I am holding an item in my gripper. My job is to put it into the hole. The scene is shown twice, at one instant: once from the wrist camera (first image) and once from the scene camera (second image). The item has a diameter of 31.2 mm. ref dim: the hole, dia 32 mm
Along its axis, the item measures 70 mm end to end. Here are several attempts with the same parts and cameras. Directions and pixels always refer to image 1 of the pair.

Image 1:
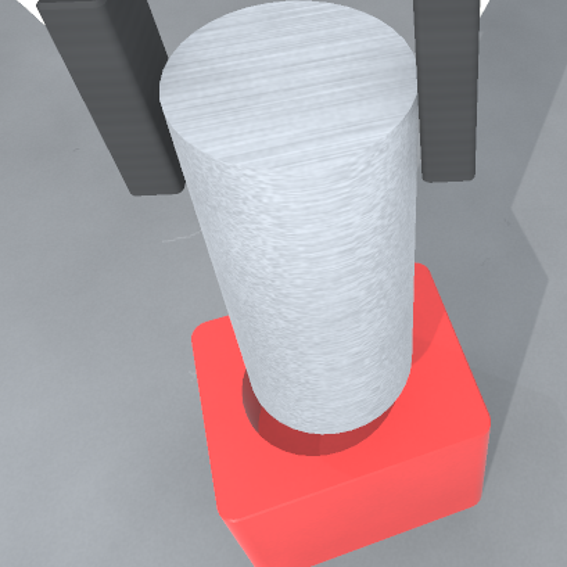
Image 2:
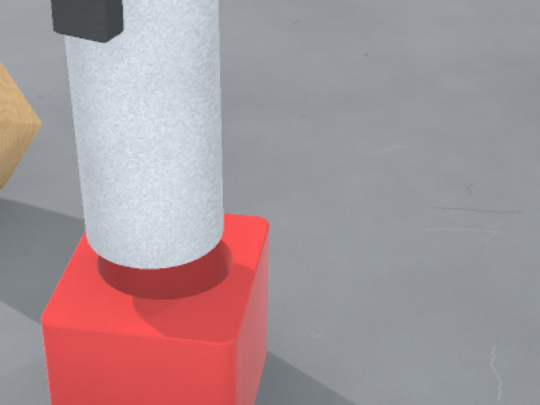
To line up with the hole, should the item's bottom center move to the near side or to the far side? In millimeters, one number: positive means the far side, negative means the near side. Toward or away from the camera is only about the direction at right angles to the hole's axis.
+1

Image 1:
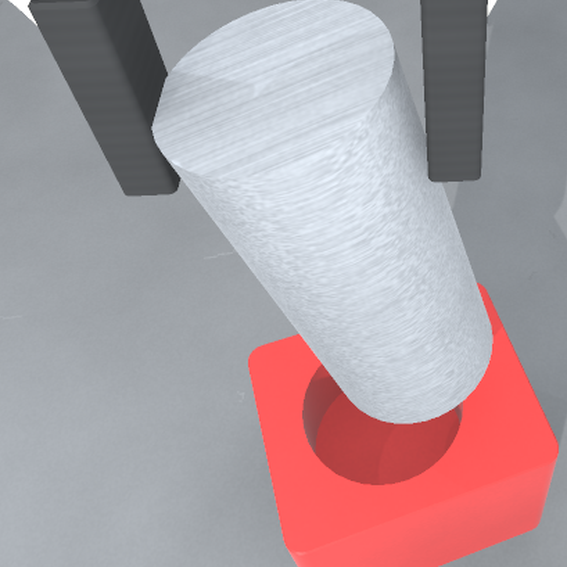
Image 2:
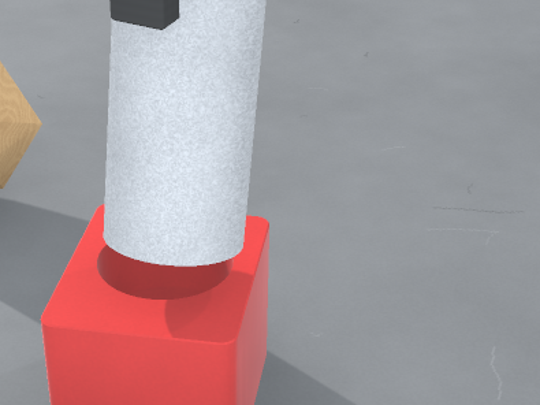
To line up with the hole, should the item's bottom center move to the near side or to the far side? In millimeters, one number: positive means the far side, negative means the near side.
-6

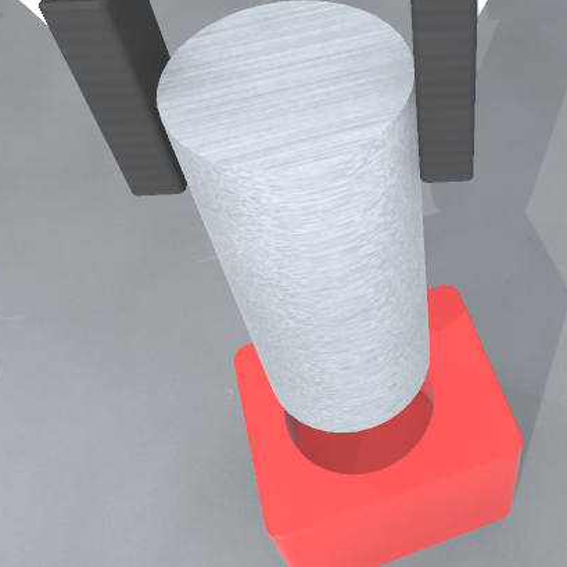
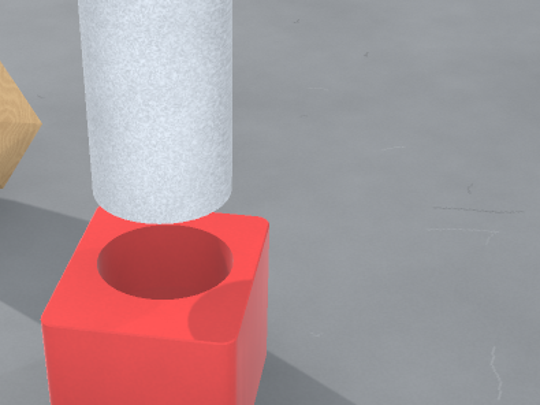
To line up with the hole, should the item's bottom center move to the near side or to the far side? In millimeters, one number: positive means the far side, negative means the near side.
0
